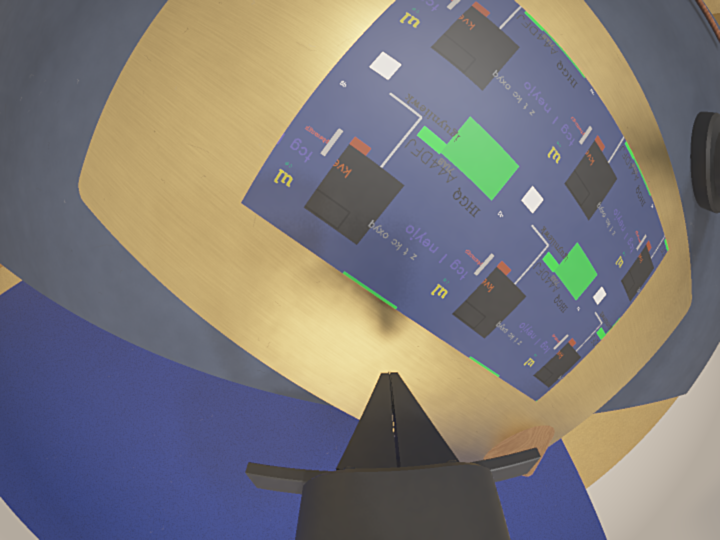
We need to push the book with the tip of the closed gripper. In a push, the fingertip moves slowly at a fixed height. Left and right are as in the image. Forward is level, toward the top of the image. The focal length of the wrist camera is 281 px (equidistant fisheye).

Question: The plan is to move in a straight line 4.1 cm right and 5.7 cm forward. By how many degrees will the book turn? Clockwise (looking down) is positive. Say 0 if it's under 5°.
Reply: 0

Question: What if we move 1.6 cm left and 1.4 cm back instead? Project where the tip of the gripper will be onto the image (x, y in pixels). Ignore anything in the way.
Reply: (358, 392)
